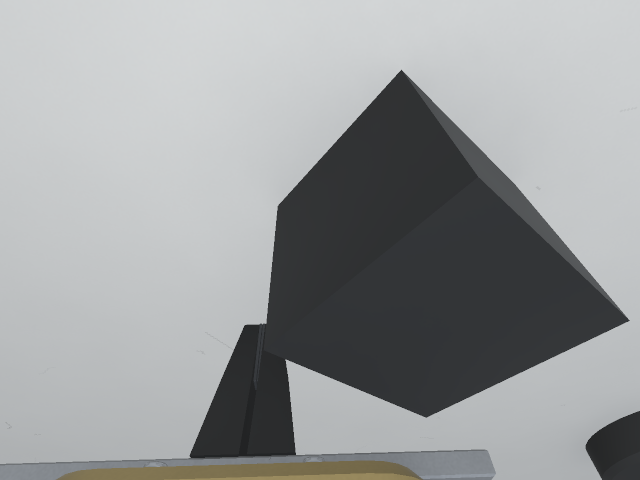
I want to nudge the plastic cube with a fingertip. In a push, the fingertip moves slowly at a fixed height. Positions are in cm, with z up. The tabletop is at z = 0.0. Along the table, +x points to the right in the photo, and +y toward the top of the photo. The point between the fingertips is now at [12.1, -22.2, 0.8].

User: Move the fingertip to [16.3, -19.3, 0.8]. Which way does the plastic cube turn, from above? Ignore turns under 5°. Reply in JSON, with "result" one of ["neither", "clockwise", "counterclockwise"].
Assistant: {"result": "counterclockwise"}

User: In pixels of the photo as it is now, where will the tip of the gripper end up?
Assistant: [391, 266]

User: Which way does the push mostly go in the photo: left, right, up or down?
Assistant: right

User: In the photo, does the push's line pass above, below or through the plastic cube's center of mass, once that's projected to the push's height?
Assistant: Below it

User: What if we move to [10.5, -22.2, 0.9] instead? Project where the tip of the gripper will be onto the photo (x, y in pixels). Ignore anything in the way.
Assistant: [219, 333]

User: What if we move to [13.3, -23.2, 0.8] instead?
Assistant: [298, 342]

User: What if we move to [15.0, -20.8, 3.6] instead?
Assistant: [354, 380]
